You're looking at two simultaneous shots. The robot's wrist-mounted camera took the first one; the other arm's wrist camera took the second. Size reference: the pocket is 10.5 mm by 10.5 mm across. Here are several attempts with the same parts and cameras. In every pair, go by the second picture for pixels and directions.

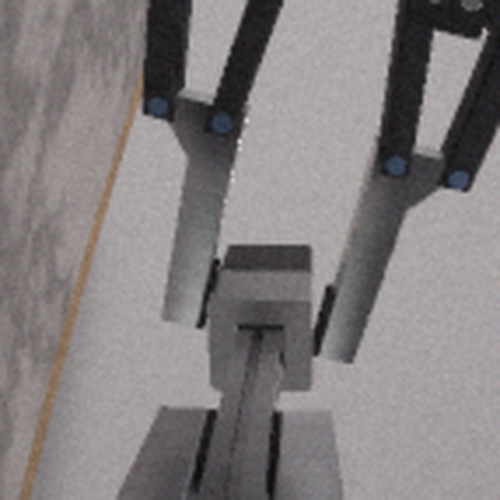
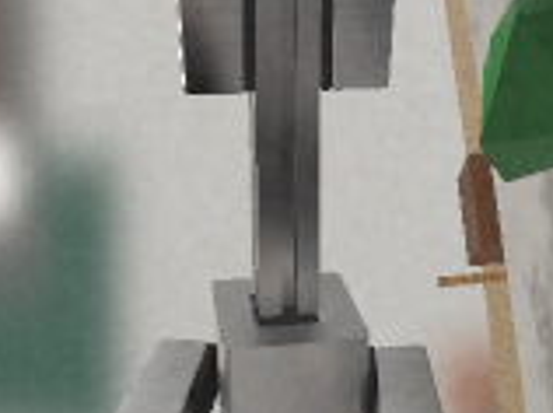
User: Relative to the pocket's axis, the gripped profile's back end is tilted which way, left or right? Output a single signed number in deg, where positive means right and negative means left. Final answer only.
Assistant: 0
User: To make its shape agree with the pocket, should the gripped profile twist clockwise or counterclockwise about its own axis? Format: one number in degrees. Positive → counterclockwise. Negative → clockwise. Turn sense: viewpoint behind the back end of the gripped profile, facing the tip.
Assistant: 0
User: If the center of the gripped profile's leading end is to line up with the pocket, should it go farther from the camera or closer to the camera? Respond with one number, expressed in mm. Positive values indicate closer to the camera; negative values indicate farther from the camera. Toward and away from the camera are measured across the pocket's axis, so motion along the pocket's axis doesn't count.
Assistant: 0
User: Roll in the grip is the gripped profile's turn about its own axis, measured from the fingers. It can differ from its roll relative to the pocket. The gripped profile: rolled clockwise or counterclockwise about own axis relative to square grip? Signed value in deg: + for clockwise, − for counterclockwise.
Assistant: 0
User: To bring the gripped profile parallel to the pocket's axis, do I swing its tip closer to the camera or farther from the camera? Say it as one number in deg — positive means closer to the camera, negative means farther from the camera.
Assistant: 0
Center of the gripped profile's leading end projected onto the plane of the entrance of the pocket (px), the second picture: [285, 307]

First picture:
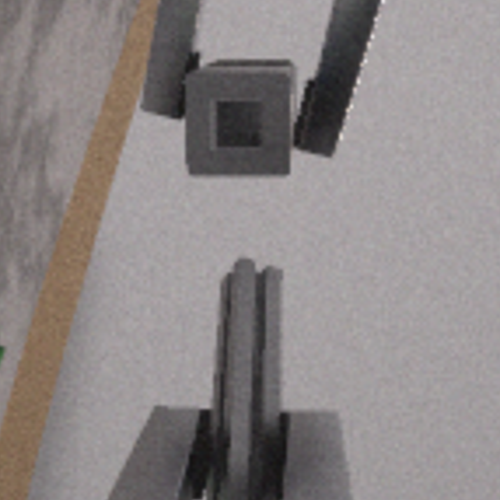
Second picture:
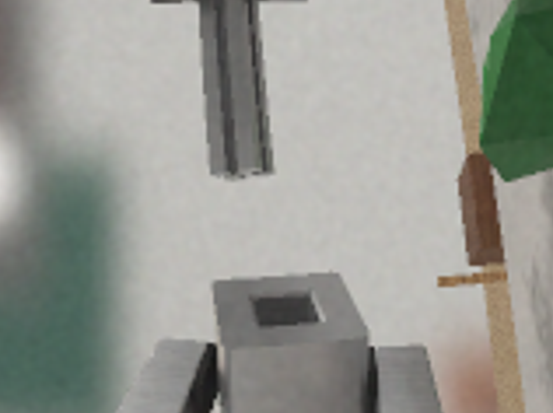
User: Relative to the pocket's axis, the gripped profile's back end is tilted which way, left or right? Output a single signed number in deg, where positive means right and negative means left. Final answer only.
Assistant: -5
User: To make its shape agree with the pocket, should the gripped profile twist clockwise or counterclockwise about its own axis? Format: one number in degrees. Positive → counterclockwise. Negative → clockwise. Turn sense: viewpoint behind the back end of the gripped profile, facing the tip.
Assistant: 29
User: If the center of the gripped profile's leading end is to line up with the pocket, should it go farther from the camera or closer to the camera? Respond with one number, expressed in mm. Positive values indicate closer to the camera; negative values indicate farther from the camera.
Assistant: 31
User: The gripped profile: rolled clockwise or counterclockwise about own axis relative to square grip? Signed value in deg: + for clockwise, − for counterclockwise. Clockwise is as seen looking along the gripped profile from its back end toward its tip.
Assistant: 29
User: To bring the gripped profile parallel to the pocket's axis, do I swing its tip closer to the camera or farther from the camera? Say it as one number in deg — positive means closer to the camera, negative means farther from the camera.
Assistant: -31
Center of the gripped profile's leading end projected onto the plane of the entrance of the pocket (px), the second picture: [244, 234]

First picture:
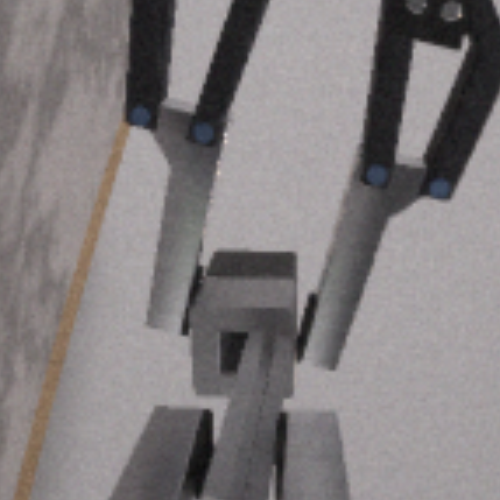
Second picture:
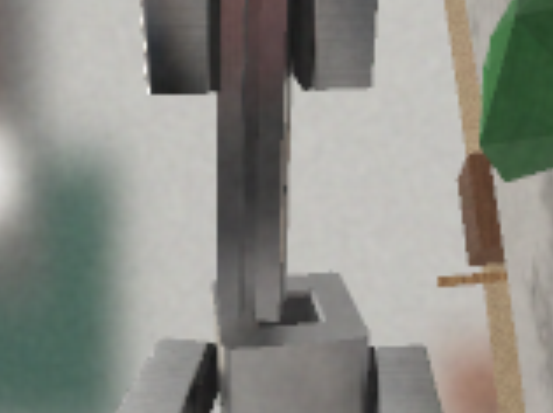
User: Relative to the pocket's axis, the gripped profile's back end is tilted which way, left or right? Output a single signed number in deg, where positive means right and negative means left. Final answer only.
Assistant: 2
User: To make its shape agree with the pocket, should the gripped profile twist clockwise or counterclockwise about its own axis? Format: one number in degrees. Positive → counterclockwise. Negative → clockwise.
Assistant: 16
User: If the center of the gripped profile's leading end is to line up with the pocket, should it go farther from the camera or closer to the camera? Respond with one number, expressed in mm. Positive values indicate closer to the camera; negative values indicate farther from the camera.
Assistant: -3
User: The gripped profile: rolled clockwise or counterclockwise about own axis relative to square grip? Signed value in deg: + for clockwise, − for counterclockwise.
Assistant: 16
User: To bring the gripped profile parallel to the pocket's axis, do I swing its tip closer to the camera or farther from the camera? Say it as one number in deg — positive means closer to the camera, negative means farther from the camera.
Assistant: 0
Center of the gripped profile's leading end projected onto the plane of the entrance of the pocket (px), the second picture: [253, 315]
